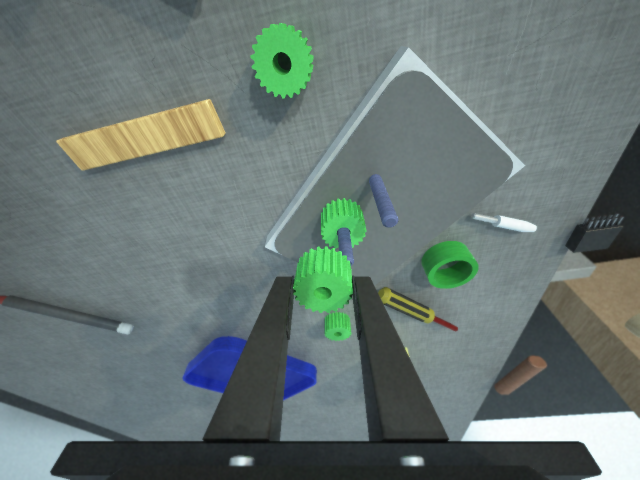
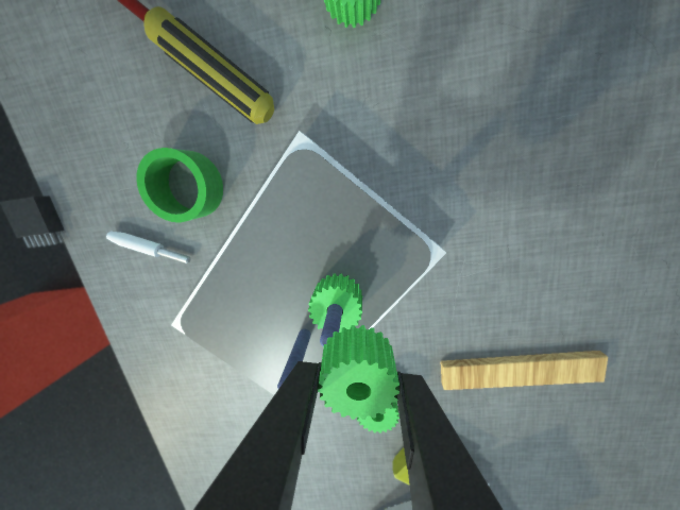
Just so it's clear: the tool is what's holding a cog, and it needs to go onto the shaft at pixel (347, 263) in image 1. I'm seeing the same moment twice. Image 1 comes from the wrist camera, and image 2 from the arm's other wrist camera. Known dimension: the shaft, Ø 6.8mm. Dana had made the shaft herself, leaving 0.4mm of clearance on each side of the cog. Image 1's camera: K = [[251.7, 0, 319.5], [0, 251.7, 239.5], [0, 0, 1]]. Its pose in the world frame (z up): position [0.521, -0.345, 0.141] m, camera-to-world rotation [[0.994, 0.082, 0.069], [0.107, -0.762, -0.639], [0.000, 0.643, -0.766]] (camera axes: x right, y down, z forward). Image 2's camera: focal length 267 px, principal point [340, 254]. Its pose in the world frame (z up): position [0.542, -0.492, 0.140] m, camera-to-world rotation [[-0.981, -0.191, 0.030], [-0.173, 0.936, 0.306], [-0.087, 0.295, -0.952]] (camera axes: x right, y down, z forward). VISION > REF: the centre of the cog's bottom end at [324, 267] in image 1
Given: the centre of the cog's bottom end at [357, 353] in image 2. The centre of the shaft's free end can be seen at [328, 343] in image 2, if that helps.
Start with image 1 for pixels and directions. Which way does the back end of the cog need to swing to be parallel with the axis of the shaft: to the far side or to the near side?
far side

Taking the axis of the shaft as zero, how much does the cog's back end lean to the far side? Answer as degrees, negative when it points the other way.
-5

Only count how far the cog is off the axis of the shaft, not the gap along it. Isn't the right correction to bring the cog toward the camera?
No

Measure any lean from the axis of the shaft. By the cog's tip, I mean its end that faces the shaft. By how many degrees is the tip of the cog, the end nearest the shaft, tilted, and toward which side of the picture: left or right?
2° to the right

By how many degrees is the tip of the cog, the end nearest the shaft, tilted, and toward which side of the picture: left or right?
2° to the right
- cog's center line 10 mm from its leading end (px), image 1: [323, 283]
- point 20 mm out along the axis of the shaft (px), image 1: [351, 297]
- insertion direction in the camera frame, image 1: [0.00, -0.64, 0.77]
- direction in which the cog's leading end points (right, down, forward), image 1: [0.05, -0.57, 0.82]
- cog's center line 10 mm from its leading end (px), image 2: [358, 375]
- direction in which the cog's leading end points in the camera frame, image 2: [0.04, -0.38, 0.92]
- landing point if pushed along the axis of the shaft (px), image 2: [357, 347]
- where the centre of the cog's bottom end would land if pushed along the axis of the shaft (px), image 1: [324, 262]
